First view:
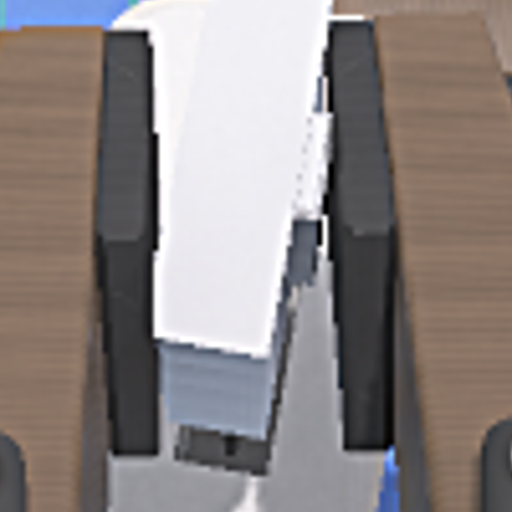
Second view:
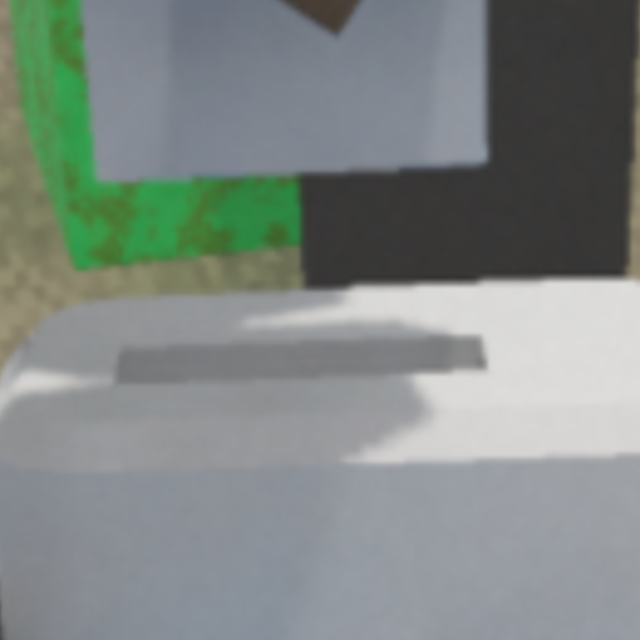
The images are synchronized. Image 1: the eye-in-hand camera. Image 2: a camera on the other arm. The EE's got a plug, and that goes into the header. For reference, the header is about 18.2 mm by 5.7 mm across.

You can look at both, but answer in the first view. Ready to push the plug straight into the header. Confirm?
Yes. It's lined up and straight, so push it straight in.
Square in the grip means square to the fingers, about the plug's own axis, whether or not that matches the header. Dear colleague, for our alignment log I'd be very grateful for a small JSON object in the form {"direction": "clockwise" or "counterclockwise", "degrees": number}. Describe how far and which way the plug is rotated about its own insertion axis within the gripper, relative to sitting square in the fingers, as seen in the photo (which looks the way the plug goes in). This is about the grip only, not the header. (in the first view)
{"direction": "clockwise", "degrees": 12}
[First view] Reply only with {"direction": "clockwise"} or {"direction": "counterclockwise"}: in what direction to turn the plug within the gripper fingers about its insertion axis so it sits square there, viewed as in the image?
{"direction": "counterclockwise"}
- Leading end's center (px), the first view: (245, 278)
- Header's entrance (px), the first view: (246, 323)
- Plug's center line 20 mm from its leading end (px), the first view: (241, 166)
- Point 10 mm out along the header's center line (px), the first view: (245, 277)
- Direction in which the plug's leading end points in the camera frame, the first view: [0.06, 0.32, 0.94]
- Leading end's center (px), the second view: (291, 160)
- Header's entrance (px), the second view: (300, 359)
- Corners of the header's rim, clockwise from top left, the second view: (121, 347), (482, 333), (488, 371), (111, 385)
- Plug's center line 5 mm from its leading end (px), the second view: (286, 52)
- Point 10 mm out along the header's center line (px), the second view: (291, 156)
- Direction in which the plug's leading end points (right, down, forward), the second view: [0.05, 0.88, 0.47]
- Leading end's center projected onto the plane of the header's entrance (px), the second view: (300, 359)
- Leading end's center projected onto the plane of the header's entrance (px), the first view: (246, 323)
